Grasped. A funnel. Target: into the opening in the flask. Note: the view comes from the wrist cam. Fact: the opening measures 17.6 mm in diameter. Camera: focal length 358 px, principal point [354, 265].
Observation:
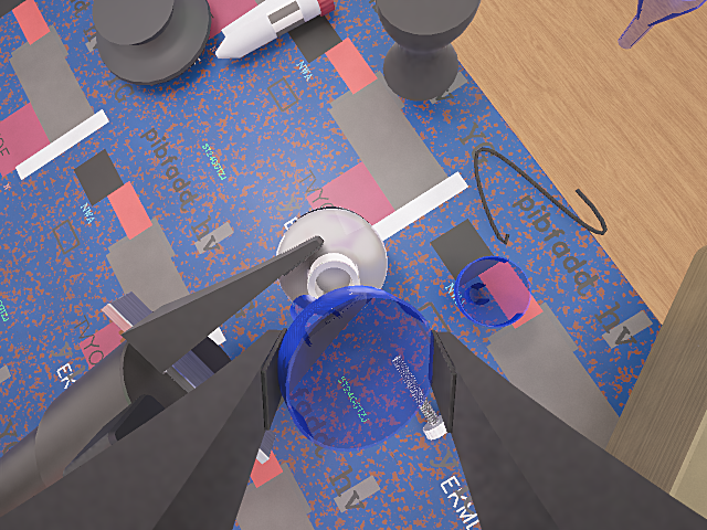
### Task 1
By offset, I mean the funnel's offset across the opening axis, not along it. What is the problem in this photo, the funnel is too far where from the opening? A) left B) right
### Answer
A

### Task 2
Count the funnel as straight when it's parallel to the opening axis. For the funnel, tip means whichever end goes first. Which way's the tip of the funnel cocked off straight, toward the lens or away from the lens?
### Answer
Away

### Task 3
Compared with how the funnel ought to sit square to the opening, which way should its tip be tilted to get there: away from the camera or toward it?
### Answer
Toward it

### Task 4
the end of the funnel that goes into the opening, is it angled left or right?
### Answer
left

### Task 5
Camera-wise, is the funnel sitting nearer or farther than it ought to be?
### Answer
farther

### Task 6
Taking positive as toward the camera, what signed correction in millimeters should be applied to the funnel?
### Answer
+3.3 mm
